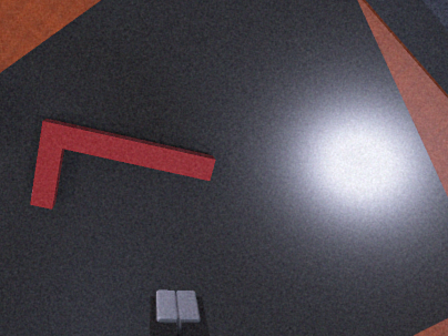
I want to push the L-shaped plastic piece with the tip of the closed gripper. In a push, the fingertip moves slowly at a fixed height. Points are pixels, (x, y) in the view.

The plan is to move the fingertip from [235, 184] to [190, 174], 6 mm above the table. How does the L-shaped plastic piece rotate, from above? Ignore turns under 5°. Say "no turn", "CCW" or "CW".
no turn
